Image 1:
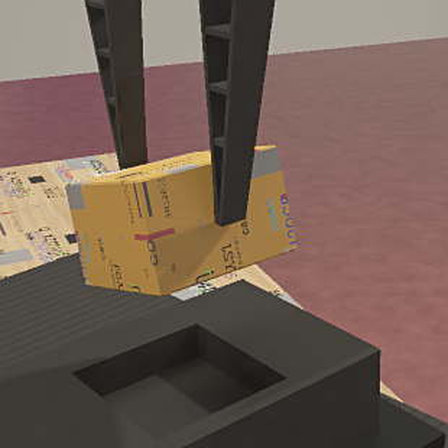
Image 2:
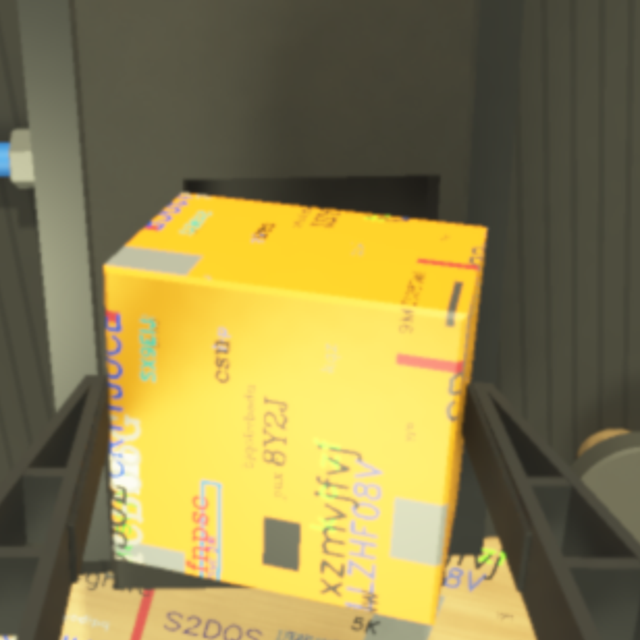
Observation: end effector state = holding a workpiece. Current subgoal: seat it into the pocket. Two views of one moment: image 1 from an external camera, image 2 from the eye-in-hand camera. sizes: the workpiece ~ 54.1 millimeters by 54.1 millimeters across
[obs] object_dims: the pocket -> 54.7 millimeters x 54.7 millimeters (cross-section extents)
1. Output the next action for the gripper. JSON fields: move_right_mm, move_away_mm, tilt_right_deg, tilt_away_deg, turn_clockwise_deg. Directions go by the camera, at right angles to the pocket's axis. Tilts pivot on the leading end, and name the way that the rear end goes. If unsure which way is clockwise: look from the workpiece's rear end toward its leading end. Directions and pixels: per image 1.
{"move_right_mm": -5.5, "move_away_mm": -3.8, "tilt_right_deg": 9, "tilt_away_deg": -13, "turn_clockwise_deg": -2}
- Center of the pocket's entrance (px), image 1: (178, 375)
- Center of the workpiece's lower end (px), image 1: (190, 268)
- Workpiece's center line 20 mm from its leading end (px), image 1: (178, 212)
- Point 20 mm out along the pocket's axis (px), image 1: (176, 324)
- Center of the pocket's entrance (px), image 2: (310, 295)
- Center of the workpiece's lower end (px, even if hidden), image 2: (322, 346)
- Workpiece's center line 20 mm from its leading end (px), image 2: (297, 398)
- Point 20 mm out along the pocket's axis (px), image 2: (316, 334)
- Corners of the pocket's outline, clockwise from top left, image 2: (182, 179), (440, 174), (429, 401), (191, 405)
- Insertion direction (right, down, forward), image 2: [0.01, -0.35, 0.94]
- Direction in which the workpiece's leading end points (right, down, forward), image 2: [0.28, -0.35, 0.89]
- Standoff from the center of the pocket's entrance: 39 mm
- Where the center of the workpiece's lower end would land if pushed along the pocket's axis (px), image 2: (310, 266)
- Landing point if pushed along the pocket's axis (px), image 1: (194, 368)

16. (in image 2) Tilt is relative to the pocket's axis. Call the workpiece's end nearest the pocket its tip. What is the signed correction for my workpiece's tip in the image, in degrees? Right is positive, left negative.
-16°

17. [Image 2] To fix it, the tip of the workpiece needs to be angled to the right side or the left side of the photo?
It needs to be angled to the left side.
